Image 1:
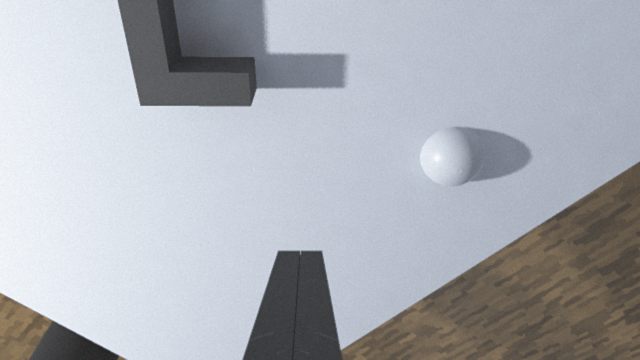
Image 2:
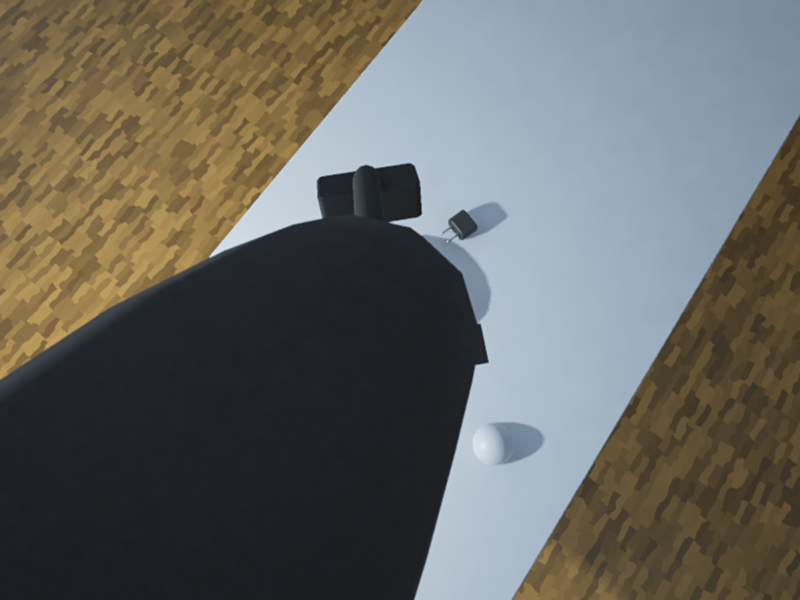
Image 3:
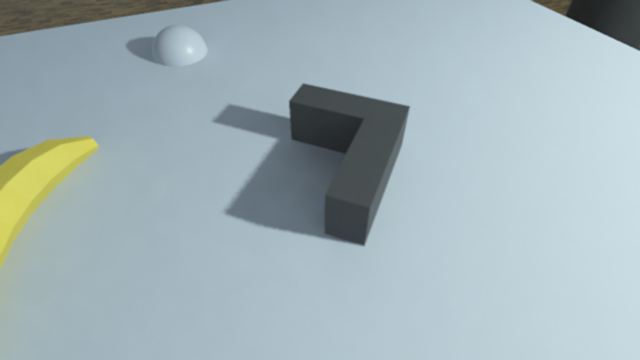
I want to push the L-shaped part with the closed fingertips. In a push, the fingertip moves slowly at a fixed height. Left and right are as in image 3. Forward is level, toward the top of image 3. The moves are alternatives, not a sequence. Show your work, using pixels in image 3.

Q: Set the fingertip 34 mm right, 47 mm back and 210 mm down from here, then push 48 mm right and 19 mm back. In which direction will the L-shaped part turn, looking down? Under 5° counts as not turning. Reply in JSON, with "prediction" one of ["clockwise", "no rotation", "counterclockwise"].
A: Center of mass: (354, 147)
Path: (274, 184) to (359, 210)
Looking along the push, its line passes 35 mm right of the center of mass.
Pushing on the right turns it counterclockwise.
Answer: {"prediction": "counterclockwise"}

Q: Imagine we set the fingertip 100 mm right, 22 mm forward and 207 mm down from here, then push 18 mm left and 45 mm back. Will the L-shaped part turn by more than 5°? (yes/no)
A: Center of mass: (354, 147)
Path: (376, 110) to (355, 153)
The line of the push goes through the center of mass.
That leaves almost no lever to turn it.
Answer: no
